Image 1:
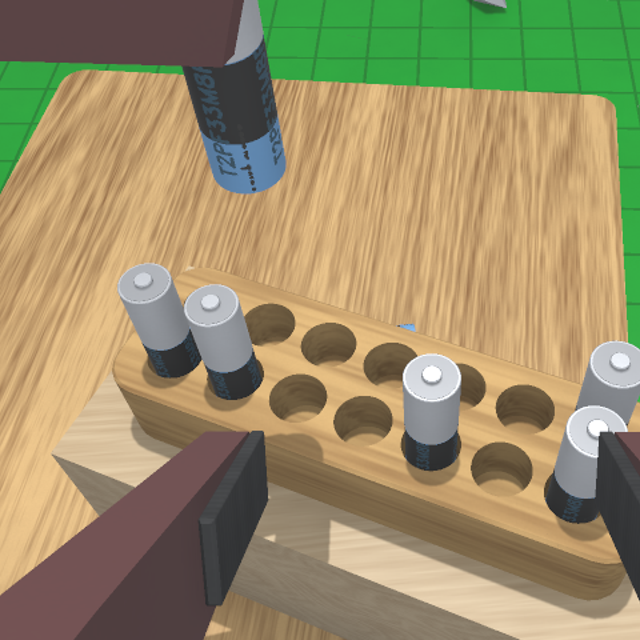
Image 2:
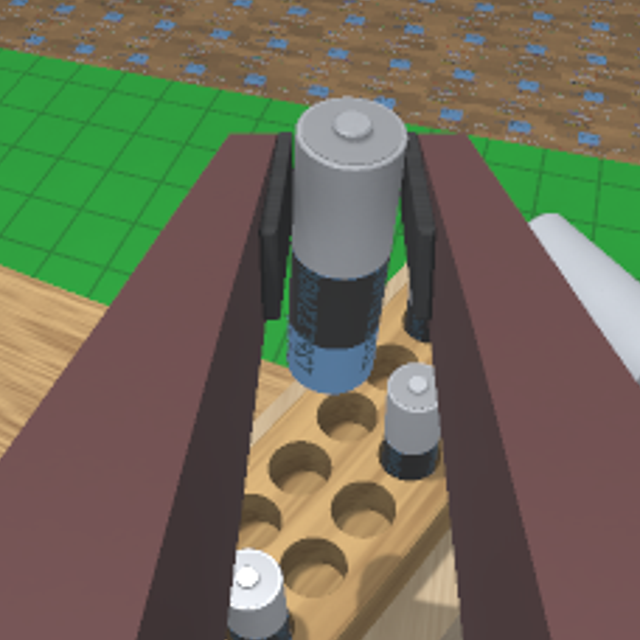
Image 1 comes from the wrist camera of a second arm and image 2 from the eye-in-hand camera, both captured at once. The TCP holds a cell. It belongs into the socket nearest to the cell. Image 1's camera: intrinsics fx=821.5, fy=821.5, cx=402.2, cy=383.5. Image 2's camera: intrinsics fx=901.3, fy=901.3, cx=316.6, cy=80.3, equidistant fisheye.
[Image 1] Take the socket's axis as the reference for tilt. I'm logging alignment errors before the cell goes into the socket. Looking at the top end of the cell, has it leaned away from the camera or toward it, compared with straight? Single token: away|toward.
toward
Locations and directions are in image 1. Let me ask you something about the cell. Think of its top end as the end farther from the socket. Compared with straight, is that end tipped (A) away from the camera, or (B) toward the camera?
B
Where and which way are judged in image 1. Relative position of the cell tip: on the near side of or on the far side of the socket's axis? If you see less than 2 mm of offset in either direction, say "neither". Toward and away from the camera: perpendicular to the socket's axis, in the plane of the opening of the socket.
Near side
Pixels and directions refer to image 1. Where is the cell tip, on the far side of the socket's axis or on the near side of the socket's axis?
Near side
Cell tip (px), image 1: [249, 167]
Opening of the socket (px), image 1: [298, 397]
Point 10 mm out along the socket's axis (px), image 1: [293, 378]
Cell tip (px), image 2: [330, 359]
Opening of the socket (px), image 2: [313, 567]
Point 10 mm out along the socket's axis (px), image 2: [312, 551]
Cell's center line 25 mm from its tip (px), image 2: [339, 261]
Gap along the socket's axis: 88.9 mm
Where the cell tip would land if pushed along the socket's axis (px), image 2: [333, 563]
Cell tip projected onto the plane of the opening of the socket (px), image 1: [305, 410]
